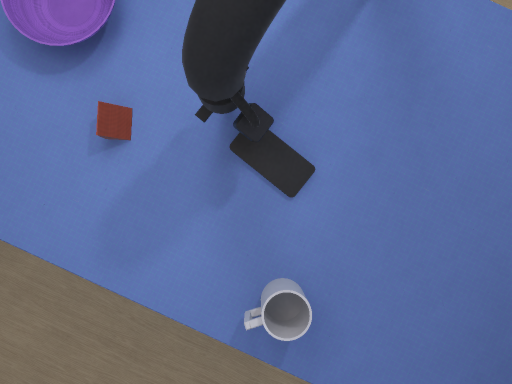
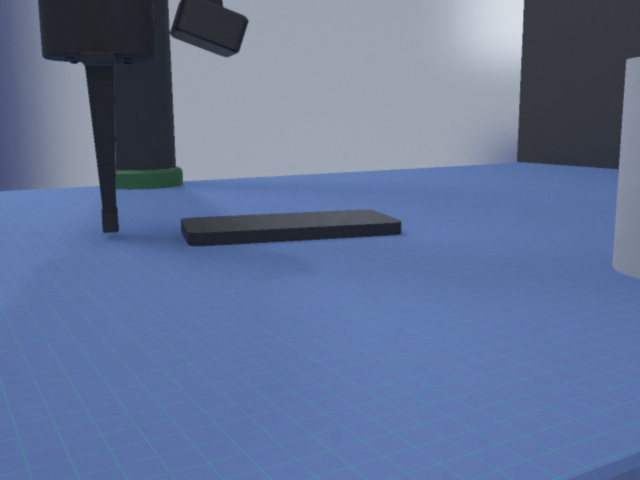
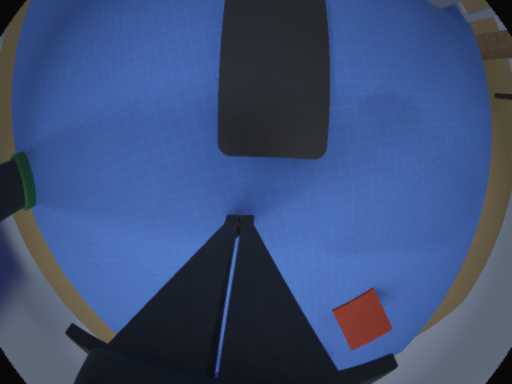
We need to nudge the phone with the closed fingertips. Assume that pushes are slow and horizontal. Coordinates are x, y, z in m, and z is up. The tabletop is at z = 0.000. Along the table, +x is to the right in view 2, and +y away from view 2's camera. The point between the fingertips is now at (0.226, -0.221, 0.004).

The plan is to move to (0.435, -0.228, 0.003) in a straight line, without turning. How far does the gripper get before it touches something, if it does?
About 0.043 m
